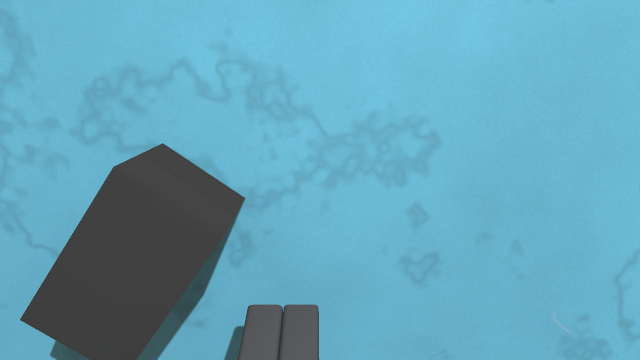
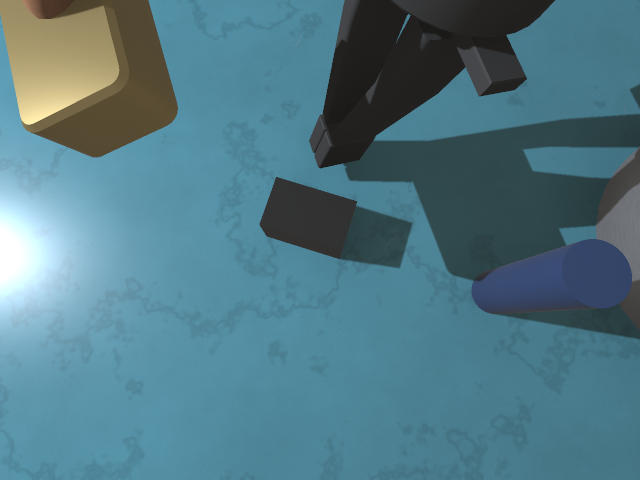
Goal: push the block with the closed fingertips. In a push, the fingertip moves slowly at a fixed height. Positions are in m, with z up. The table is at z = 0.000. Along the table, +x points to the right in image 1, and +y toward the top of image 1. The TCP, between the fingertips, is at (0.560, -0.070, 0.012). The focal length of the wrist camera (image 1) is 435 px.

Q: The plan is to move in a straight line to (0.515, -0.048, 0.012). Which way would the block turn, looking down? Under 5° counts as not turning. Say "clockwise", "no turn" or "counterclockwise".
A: clockwise
